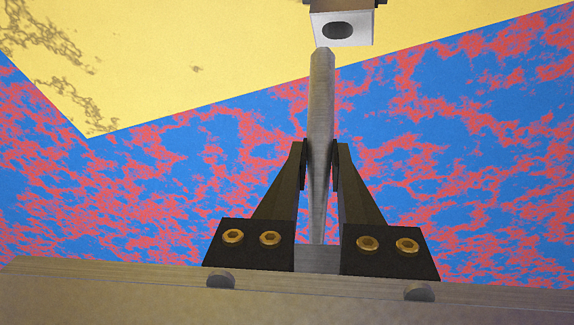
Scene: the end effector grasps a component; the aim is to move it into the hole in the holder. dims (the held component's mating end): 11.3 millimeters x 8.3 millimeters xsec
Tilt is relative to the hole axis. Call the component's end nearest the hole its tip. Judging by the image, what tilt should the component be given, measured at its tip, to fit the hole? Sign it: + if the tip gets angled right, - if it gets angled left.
3.2°

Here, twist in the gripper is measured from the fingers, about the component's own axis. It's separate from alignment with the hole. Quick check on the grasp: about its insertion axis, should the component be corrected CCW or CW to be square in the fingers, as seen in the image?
CW

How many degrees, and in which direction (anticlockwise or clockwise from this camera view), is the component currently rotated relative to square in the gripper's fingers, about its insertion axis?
5.2°, anticlockwise

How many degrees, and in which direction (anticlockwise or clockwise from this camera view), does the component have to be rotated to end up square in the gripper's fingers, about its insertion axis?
5.2°, clockwise

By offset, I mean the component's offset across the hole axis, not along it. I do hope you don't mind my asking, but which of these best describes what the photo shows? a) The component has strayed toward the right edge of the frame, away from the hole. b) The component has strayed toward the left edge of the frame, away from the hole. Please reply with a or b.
b

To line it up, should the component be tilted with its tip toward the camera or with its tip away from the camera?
Tilt it 3.1° with its tip toward the camera.
